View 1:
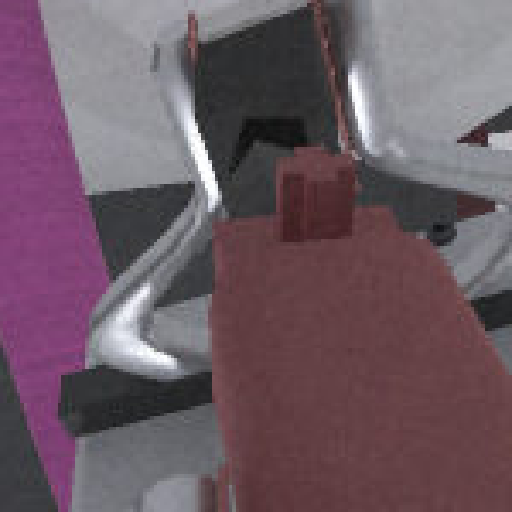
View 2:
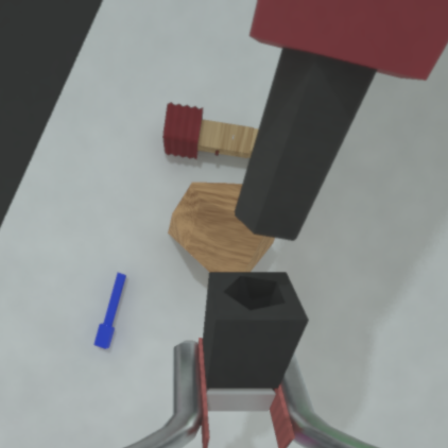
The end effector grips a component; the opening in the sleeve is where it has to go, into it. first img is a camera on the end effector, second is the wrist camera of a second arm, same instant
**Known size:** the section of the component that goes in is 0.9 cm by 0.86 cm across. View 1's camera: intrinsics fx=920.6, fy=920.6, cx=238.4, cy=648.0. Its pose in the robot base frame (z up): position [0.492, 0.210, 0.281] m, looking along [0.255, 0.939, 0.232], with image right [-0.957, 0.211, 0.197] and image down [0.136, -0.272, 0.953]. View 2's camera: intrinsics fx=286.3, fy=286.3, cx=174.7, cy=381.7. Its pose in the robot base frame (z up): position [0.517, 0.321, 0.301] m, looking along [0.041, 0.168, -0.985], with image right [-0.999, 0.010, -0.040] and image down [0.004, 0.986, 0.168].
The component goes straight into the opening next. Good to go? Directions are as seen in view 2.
No. Tilt the component's back end 8.8° to the left and 3.0° toward the viewer, pivoting on its tip. Turn it 17.1° anticlockwise, as seen from its back end. Move the component 1.8 mm toward the viewer. Then slide it straight in.
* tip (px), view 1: [269, 185]
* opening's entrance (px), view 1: [272, 156]
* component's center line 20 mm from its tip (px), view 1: [310, 299]
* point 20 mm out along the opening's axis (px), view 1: [276, 269]
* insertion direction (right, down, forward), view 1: [0.00, -0.82, 0.57]
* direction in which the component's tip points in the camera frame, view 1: [-0.15, -0.78, 0.60]
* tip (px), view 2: [267, 225]
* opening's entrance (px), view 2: [255, 291]
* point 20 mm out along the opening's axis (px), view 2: [298, 113]
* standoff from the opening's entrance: 8.8 mm
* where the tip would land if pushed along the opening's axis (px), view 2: [253, 285]
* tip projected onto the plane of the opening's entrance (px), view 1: [267, 139]
